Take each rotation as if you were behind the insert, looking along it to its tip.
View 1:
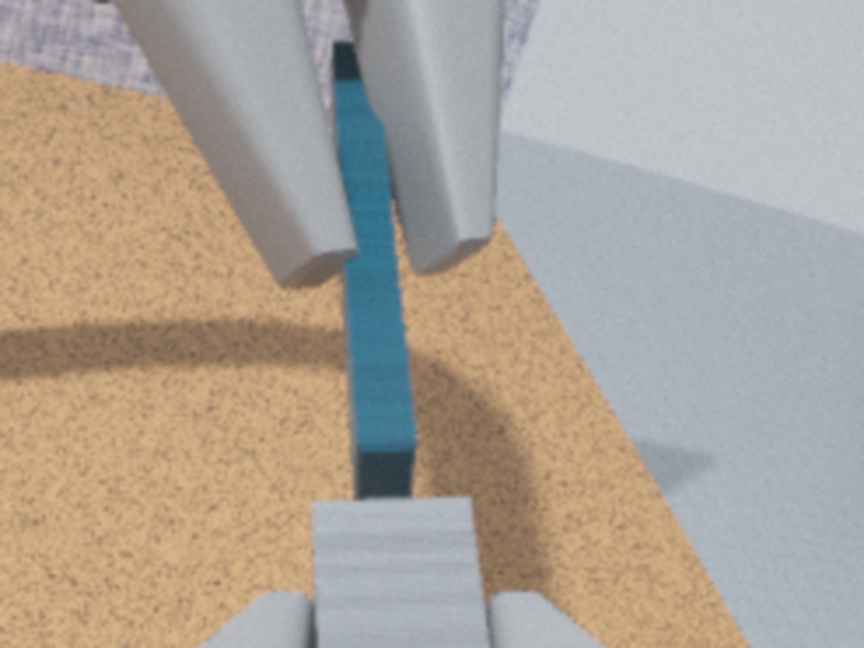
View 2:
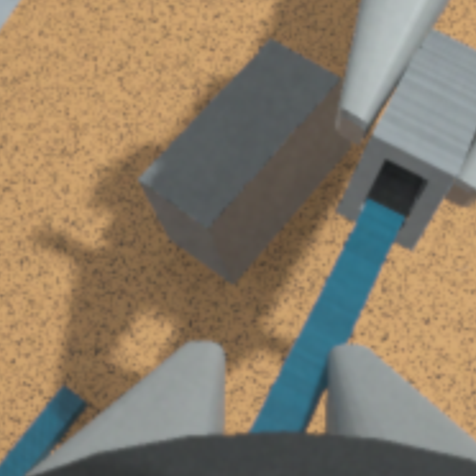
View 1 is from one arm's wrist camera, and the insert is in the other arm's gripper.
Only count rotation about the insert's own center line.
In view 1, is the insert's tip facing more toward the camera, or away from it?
toward
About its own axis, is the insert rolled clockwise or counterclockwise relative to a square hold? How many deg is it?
clockwise, 15°
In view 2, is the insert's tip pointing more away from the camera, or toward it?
away
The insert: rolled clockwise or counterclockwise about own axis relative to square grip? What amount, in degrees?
clockwise, 15°
